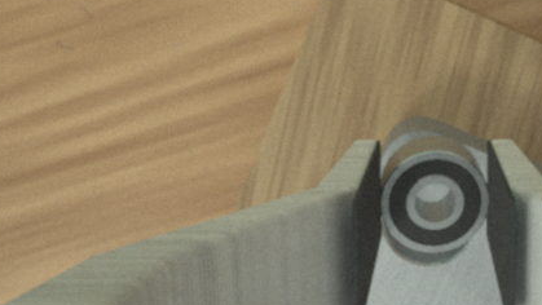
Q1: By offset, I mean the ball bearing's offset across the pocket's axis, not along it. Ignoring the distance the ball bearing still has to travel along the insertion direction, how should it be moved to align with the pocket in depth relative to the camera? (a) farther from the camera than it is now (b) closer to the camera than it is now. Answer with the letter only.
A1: a
